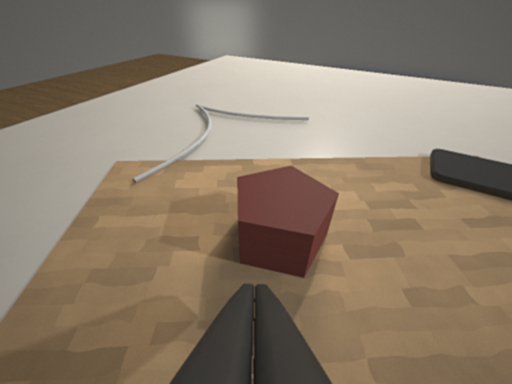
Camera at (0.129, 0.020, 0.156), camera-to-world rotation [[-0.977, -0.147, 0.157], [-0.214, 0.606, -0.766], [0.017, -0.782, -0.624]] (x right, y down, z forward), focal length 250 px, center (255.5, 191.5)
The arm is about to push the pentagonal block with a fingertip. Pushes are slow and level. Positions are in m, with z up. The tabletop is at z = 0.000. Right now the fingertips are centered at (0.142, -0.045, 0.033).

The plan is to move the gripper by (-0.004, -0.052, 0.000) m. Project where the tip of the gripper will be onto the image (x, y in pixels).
(277, 227)

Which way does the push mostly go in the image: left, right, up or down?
up

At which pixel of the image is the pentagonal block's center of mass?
(281, 217)

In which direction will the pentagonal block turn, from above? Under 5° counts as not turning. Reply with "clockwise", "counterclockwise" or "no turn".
no turn

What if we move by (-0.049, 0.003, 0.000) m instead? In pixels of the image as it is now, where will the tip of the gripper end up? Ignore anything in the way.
(354, 326)

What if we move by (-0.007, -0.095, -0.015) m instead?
(287, 203)
